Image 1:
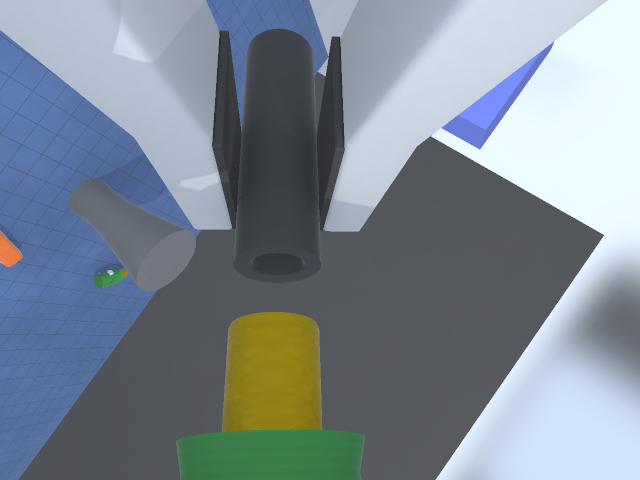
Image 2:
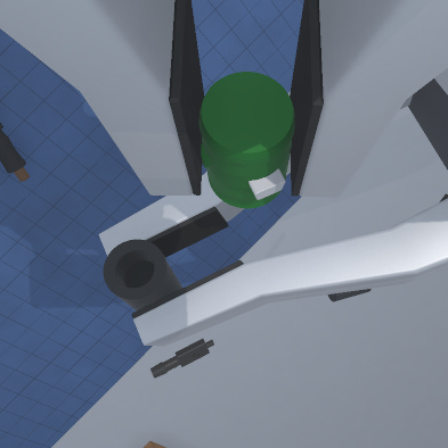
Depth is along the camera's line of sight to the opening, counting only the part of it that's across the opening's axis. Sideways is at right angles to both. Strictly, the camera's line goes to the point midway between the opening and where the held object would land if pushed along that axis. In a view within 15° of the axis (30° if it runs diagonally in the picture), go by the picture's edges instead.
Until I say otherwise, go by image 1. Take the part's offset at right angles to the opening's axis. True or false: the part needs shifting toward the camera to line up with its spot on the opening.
False
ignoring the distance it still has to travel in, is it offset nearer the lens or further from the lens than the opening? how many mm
nearer the lens, 25.3 mm
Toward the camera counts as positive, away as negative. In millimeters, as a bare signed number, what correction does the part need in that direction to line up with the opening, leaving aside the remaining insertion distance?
-25.3
